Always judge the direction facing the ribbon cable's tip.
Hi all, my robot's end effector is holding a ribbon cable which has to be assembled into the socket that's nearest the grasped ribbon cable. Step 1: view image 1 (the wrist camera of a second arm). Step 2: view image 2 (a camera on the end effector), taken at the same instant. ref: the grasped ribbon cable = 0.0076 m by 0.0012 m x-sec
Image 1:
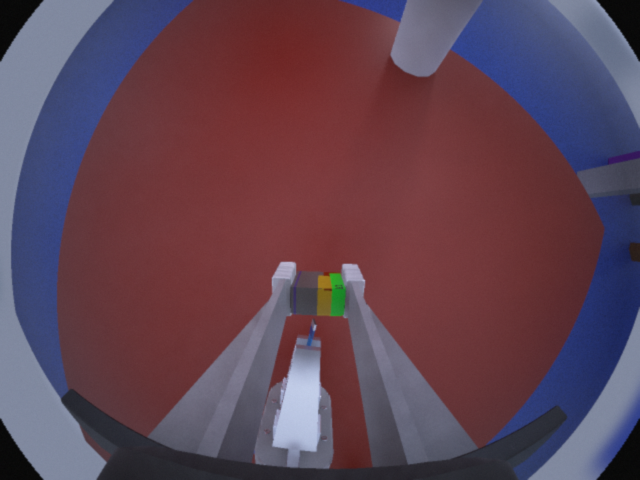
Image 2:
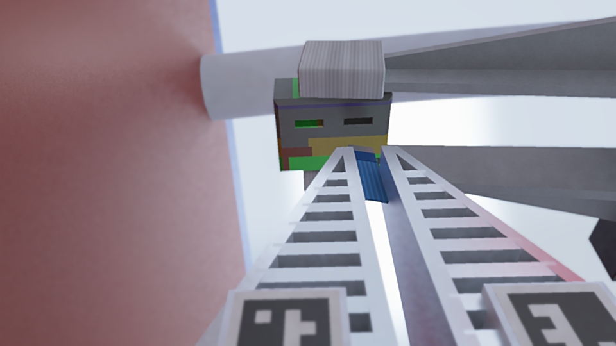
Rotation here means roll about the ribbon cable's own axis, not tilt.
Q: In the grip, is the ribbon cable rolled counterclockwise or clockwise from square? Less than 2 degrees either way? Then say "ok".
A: Counterclockwise
